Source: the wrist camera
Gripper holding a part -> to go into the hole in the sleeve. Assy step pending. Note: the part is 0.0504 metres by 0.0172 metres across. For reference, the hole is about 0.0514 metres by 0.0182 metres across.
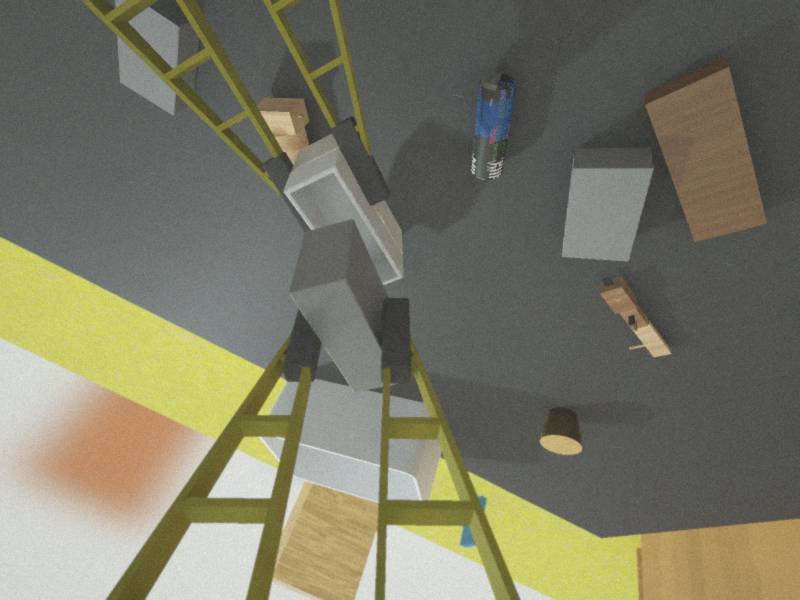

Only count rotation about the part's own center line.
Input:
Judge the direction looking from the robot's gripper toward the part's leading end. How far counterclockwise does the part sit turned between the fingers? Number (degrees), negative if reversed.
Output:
+18
